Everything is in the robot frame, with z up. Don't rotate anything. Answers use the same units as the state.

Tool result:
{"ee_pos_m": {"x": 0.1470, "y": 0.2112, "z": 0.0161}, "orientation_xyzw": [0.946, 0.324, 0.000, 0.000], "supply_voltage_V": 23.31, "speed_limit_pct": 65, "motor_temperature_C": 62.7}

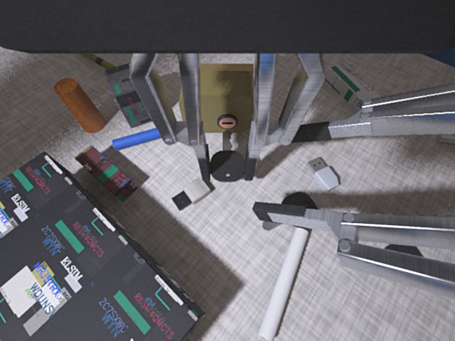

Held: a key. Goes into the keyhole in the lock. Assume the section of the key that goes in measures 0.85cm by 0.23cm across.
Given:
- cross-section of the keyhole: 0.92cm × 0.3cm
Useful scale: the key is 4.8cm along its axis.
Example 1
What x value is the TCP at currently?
0.1470
